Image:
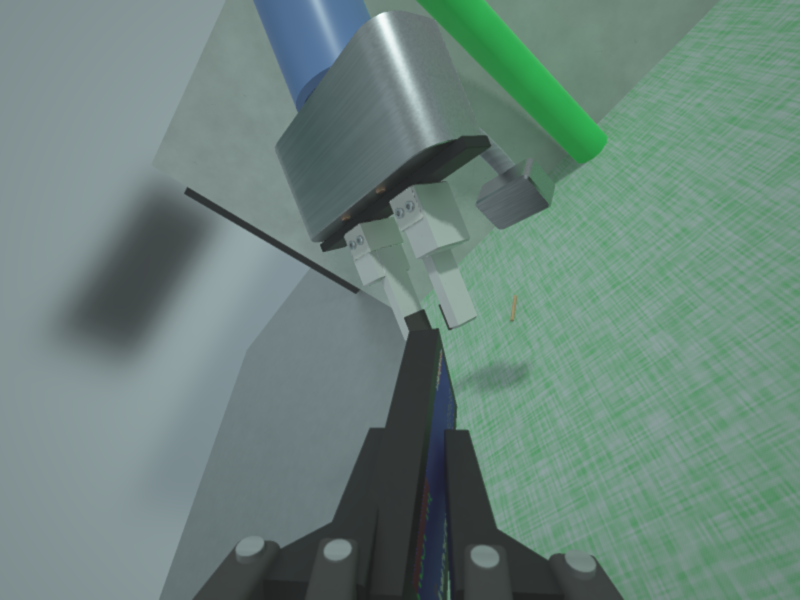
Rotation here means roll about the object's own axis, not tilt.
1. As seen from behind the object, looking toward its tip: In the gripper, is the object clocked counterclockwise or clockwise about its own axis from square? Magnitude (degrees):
counterclockwise, 11.8 degrees
